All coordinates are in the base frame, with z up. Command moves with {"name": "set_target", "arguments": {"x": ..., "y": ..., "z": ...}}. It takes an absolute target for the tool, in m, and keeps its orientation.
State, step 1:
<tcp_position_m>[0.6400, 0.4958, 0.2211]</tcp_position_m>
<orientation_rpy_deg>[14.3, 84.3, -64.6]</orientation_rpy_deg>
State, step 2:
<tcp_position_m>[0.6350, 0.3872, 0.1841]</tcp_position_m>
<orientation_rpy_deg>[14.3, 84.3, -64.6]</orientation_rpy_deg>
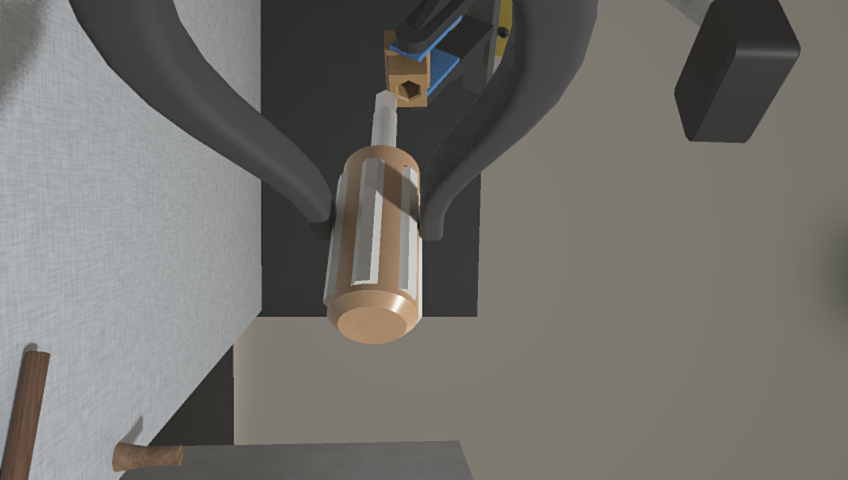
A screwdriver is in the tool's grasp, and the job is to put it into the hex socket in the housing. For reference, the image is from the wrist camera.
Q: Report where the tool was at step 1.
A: [0.6400, 0.4958, 0.2211]
